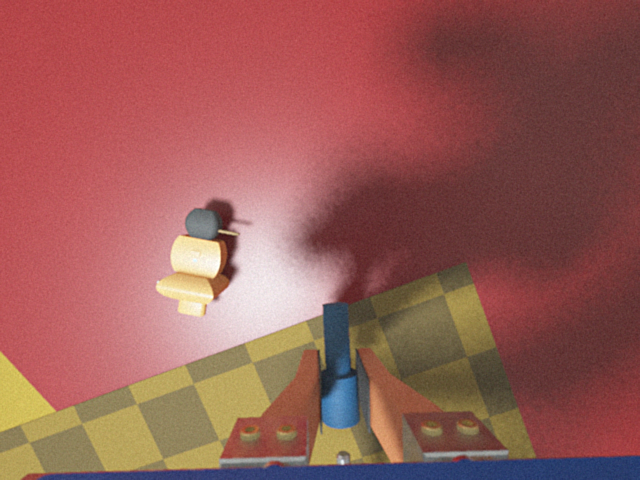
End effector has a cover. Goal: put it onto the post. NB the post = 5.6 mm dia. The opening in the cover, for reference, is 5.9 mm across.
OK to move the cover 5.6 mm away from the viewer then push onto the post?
No. That move goes the wrong way. Shift the cover 5.6 mm toward the viewer. Then guide it straight on.
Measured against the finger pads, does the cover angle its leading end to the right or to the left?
right
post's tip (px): (343, 453)
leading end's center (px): (341, 419)
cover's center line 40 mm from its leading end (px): (335, 320)
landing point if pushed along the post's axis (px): (342, 444)
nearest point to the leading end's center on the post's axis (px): (341, 426)
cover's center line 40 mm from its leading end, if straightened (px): (335, 321)
